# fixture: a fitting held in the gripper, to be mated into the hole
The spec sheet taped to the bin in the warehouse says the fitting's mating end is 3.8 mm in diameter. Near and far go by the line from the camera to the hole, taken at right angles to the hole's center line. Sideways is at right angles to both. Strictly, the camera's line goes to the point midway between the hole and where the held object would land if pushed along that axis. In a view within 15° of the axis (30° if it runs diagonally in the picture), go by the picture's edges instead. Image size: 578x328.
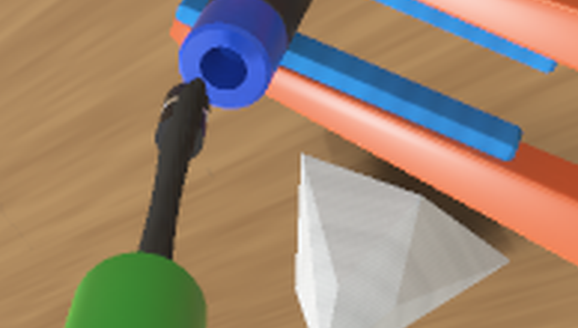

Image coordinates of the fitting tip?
(187, 103)
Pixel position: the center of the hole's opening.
(223, 68)
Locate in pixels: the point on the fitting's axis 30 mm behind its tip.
(153, 253)
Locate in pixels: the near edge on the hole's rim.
(233, 50)
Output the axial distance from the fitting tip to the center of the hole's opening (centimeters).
0.66 cm
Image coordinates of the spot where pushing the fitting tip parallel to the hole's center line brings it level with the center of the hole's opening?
(208, 67)
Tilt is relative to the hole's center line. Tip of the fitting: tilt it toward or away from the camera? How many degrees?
Toward, 14°
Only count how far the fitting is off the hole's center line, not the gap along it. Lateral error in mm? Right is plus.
-1.1 mm
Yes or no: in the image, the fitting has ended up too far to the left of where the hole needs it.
Yes
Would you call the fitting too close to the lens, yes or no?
No
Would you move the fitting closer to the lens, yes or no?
Yes
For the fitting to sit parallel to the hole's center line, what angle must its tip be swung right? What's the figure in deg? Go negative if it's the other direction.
6
